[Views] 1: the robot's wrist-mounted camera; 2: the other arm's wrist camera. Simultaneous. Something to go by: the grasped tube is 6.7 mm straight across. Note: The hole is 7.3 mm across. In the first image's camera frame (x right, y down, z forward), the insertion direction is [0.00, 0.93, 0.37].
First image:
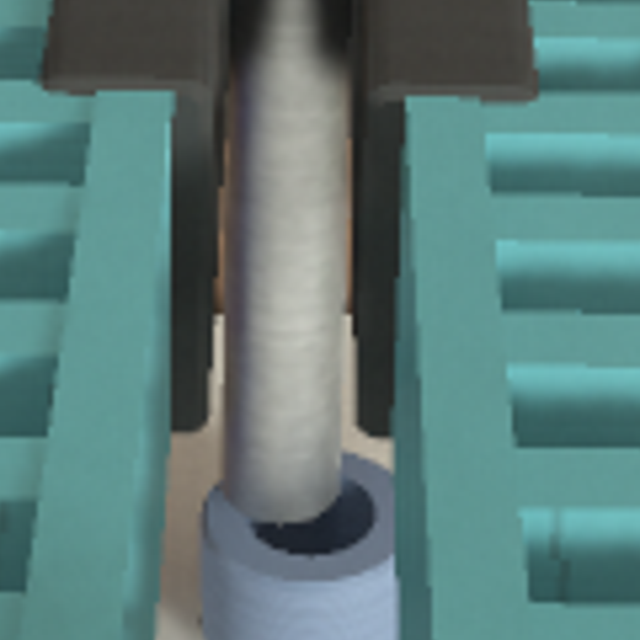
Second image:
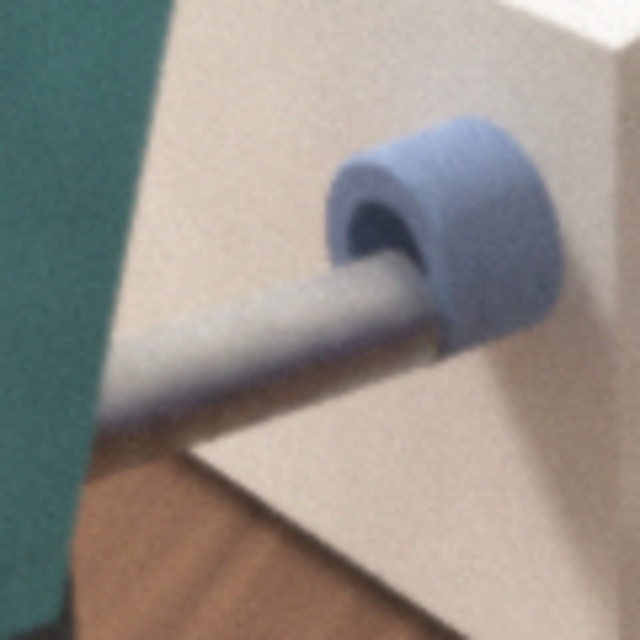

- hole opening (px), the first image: (310, 512)
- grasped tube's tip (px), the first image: (280, 483)
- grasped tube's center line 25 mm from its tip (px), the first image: (288, 107)
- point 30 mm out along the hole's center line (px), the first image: (311, 42)
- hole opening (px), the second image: (386, 262)
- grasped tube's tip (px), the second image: (403, 309)
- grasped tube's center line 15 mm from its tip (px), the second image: (173, 387)
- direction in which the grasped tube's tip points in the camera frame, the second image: [0.83, -0.28, 0.47]
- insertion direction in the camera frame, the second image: [0.82, -0.32, 0.48]
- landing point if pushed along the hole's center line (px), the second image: (407, 308)
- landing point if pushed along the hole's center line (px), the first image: (280, 487)
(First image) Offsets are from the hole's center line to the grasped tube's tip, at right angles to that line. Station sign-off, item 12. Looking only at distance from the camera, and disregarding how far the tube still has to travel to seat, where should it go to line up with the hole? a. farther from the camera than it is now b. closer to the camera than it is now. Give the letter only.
b
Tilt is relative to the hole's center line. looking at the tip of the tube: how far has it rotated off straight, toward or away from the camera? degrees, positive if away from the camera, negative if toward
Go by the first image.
+2°
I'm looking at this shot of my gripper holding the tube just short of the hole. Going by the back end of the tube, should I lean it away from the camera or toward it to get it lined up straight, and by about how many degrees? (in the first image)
Away from the camera, 2°
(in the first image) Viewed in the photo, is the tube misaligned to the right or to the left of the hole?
Left
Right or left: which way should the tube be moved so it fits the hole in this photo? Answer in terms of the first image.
right
